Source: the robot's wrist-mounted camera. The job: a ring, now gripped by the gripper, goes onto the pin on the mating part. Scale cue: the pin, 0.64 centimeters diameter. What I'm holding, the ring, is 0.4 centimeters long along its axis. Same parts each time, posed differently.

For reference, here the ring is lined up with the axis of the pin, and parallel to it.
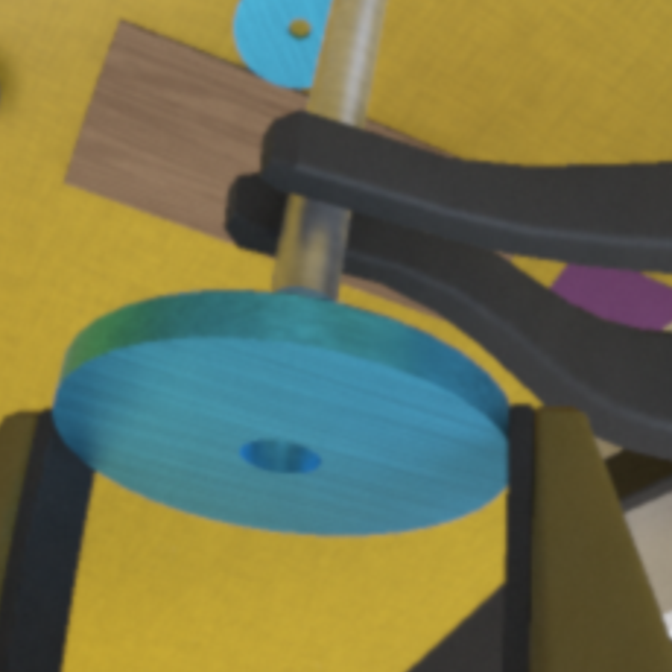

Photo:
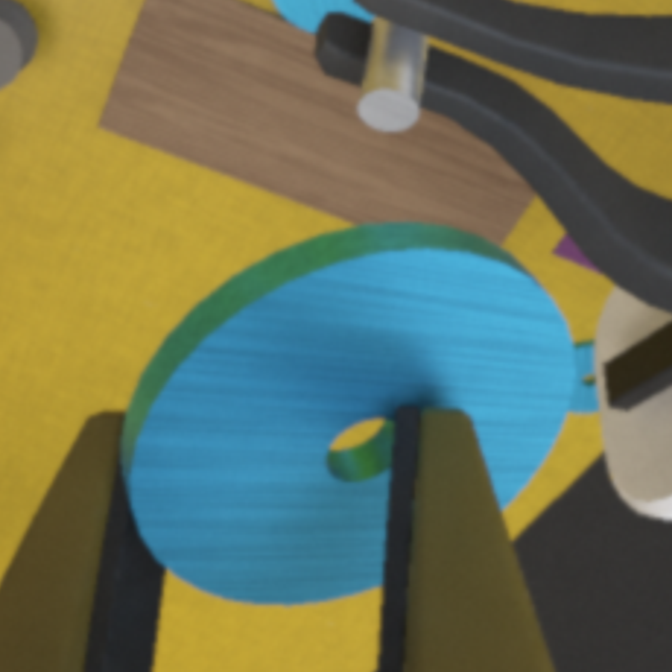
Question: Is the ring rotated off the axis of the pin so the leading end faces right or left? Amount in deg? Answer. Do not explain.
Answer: 25° left
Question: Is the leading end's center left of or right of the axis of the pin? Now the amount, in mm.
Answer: 0.1 mm right
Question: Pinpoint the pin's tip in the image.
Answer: (388, 110)

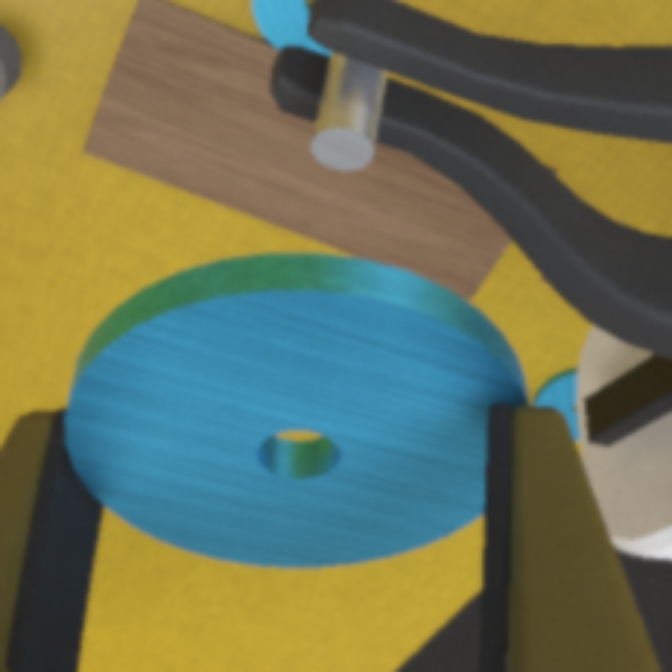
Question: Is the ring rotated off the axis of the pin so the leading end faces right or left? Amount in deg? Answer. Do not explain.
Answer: 6° left
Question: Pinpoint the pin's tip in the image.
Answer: (342, 149)
